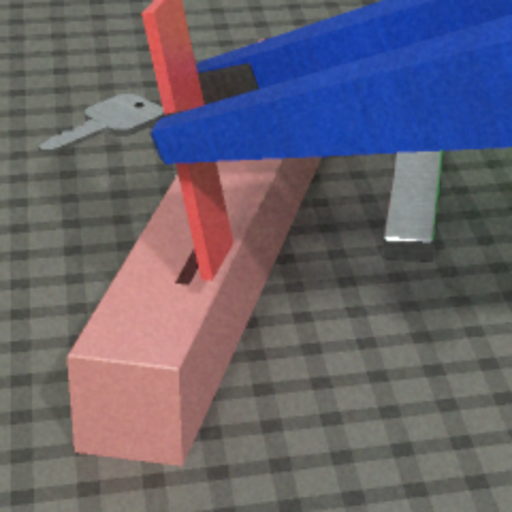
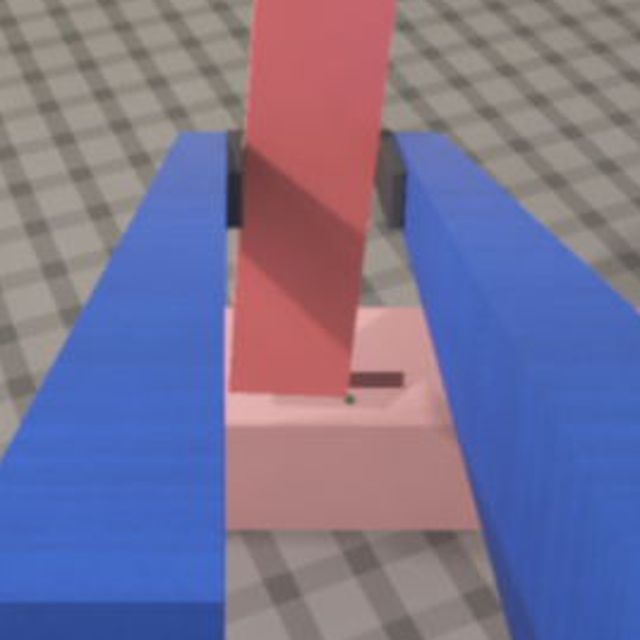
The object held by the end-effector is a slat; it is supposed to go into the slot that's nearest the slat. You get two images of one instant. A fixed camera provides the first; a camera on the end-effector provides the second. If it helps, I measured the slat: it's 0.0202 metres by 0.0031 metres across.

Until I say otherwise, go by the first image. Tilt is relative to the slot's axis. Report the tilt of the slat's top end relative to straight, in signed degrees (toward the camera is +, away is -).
-6.2°
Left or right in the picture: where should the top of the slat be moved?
Right
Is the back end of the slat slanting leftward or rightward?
It slants leftward.
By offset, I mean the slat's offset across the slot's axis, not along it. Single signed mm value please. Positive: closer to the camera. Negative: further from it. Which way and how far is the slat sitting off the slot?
14.2
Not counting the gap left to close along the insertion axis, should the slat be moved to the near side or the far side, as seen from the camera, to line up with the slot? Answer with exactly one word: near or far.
far
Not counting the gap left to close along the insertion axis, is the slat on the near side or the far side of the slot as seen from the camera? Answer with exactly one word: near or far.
near
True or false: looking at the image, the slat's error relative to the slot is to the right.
True
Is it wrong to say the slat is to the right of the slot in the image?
No
